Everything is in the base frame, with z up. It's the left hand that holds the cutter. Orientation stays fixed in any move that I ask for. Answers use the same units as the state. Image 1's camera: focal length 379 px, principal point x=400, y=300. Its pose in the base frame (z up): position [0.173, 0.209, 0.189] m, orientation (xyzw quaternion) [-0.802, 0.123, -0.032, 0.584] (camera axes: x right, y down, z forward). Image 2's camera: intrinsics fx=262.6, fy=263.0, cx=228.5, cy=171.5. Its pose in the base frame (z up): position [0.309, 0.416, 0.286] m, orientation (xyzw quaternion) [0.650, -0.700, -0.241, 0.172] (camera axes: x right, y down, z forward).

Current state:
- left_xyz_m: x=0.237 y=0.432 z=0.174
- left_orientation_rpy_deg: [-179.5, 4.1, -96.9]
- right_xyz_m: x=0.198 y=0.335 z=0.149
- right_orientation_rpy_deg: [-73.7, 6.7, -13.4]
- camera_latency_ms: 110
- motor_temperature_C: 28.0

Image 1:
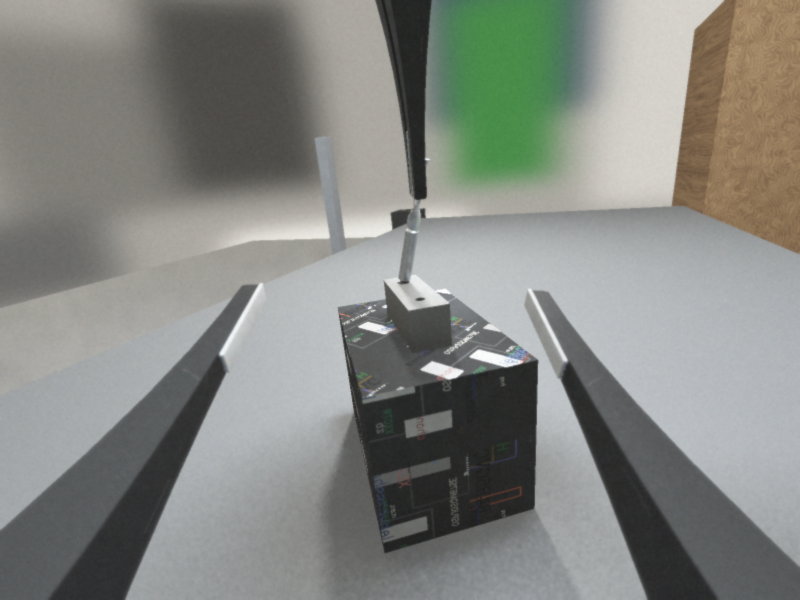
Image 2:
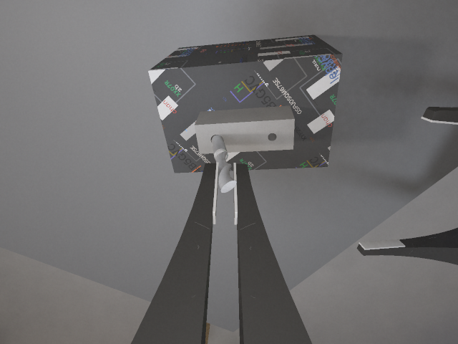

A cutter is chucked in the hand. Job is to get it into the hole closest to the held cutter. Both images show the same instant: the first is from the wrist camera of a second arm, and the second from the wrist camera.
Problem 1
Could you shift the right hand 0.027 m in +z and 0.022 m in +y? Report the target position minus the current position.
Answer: x=0.000 y=0.022 z=0.027
